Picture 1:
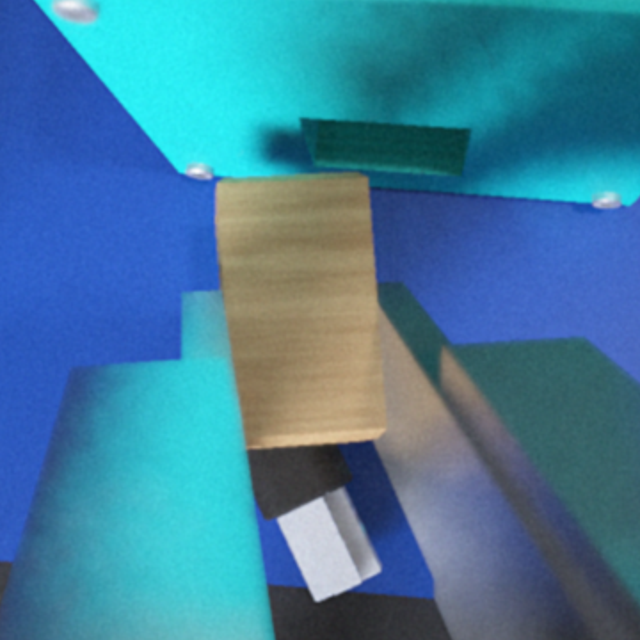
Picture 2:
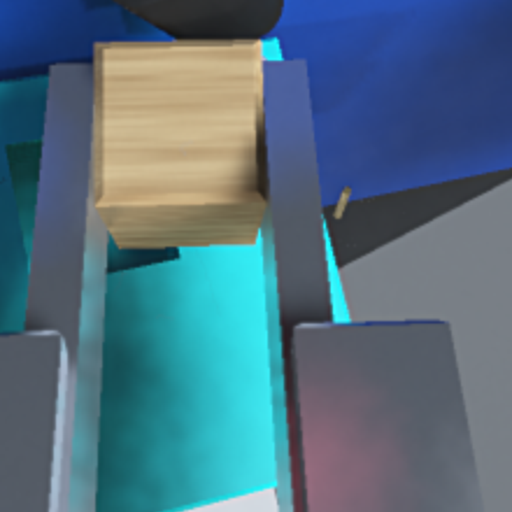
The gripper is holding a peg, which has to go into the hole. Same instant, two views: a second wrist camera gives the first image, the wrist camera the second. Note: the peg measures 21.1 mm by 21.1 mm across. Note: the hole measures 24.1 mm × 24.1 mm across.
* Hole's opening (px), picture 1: (386, 148)
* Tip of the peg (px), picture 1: (286, 193)
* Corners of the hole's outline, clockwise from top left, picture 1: (298, 117), (472, 128), (462, 176), (314, 165)
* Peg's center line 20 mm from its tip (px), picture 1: (295, 325)
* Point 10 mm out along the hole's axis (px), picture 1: (380, 214)
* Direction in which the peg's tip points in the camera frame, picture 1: [-0.07, -0.99, 0.08]
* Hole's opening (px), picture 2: (93, 202)
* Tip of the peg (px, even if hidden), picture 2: (186, 181)
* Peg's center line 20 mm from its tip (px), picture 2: (182, 152)
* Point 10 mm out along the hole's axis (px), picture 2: (96, 187)
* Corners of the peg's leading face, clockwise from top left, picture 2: (126, 125), (243, 123), (247, 238), (127, 241)
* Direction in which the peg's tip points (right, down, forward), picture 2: [-0.03, 0.21, 0.98]
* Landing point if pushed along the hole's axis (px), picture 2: (179, 193)
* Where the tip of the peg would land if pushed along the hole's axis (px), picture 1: (291, 139)
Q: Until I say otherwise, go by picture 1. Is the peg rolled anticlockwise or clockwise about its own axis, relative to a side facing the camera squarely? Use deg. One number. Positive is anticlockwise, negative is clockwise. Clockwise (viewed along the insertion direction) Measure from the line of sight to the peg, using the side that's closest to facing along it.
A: -6
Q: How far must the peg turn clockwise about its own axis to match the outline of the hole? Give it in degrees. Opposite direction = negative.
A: -12
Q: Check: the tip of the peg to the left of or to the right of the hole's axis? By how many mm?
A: Left, 14.3 mm
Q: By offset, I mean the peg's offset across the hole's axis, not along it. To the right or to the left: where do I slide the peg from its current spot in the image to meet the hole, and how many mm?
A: To the right, 14.3 mm
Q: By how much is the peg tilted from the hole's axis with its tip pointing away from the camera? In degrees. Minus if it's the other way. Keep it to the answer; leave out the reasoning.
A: 1
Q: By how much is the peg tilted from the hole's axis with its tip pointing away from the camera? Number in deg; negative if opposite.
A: 1
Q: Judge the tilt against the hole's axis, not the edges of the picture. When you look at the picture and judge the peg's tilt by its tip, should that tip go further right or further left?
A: The tip should go further right.
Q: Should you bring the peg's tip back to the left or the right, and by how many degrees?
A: The right, 10°
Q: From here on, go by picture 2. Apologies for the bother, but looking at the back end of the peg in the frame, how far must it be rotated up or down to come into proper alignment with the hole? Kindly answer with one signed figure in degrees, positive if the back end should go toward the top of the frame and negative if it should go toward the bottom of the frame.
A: +3°
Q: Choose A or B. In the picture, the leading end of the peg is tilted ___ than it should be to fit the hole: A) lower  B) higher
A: B
